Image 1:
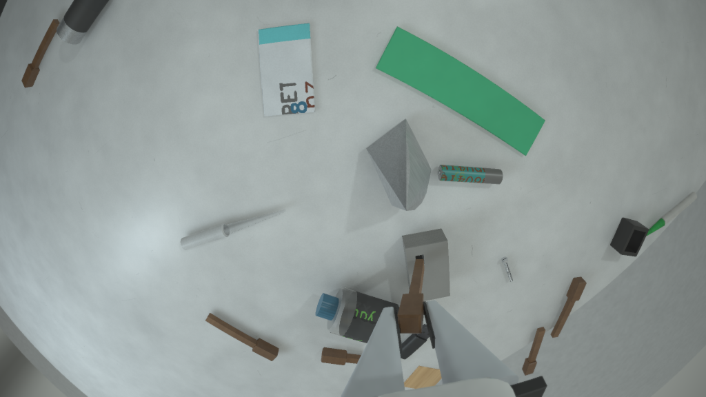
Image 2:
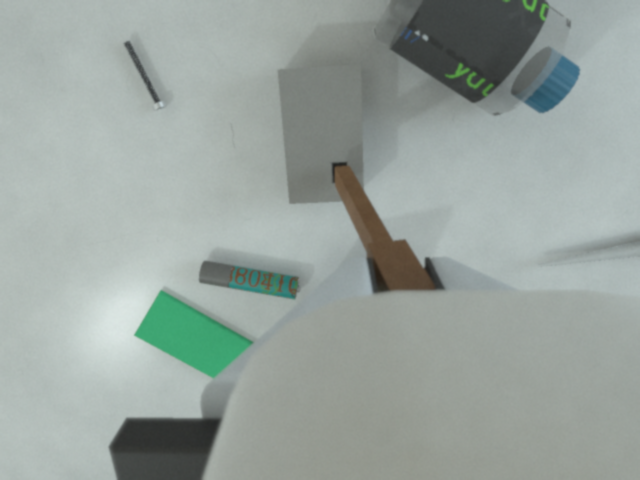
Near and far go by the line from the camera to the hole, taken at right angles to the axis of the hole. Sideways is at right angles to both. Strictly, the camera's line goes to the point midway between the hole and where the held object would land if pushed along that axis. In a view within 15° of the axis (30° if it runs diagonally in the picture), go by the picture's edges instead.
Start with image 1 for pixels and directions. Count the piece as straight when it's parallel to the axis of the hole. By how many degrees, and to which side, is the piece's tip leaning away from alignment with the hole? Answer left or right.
9.8 degrees, right
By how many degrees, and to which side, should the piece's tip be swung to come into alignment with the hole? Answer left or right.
9.8 degrees, left
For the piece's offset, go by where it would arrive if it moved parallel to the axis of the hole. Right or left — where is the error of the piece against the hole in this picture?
Left
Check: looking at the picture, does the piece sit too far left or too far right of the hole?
Too far left
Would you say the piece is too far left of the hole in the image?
Yes
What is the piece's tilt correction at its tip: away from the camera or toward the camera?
The tip needs 15.1° toward the camera.
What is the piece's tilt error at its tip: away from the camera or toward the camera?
The tip is off by 15.1° away from the camera.
